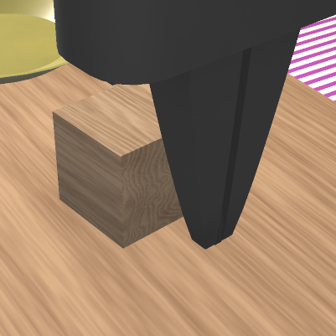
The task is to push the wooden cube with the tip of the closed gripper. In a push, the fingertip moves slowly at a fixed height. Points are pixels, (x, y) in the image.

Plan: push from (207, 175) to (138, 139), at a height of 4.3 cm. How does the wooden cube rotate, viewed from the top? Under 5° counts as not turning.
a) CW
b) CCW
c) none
c

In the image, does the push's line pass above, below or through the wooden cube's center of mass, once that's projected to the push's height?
Through it

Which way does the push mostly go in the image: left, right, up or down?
left
